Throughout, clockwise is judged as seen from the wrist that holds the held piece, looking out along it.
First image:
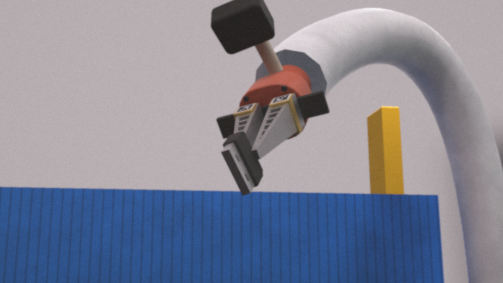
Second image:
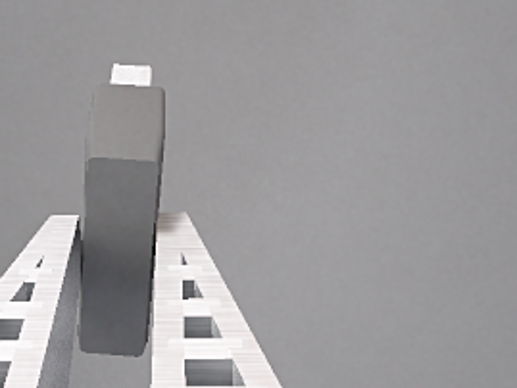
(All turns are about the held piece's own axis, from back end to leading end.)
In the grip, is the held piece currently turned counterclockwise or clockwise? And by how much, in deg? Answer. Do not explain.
clockwise, 6°
